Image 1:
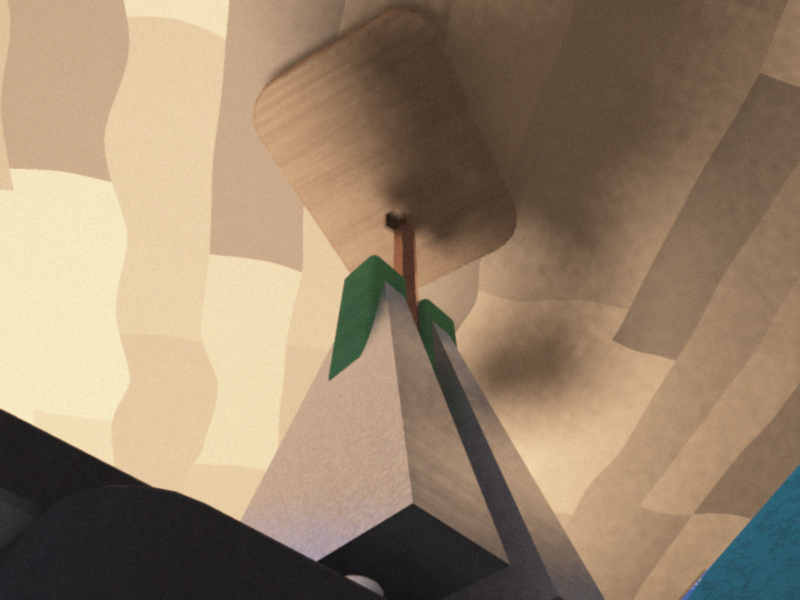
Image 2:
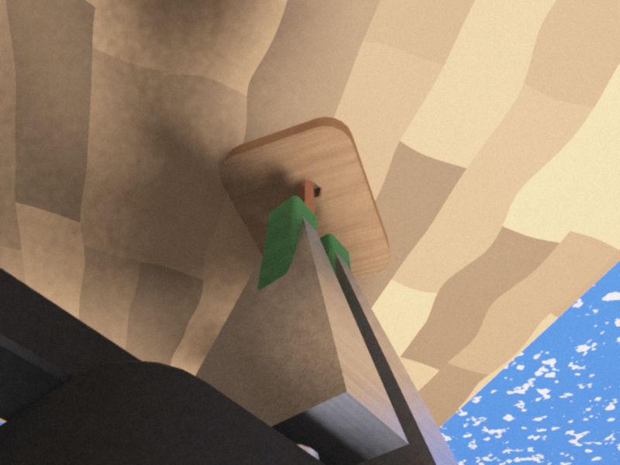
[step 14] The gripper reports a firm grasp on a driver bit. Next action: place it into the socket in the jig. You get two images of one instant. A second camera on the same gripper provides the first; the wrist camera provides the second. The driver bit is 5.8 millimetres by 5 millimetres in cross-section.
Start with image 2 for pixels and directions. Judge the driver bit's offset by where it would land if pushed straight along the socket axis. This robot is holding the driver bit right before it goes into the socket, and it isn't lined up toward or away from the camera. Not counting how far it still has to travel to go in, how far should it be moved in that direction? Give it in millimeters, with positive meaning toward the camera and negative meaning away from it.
-3 mm
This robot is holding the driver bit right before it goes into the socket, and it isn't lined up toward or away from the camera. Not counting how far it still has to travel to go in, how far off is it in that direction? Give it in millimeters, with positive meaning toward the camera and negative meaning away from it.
+3 mm
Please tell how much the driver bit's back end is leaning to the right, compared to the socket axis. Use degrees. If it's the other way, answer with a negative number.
3
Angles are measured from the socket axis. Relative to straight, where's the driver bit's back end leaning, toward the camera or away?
It's leaning toward the camera.
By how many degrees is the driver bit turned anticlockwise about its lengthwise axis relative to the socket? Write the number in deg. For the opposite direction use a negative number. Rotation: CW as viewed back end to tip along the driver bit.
17
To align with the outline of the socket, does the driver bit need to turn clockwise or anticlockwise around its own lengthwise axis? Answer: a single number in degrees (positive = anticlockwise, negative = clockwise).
-17
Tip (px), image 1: (404, 233)
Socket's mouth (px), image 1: (396, 221)
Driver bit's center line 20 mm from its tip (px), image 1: (405, 272)
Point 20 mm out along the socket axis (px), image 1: (401, 255)
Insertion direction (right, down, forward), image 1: [-0.06, -0.52, 0.85]
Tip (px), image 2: (306, 186)
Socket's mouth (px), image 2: (311, 191)
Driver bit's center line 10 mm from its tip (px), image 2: (306, 200)
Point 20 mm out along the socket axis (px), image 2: (307, 224)
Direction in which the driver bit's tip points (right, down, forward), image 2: [0.00, -0.55, 0.83]
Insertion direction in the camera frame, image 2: [0.06, -0.58, 0.81]
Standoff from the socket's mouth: 0.1 cm
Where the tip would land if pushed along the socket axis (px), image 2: (306, 184)
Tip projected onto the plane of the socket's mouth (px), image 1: (404, 230)
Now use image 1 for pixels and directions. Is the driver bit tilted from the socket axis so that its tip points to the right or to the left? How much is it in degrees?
Right, 4°
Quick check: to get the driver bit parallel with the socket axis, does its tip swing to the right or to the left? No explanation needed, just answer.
Left
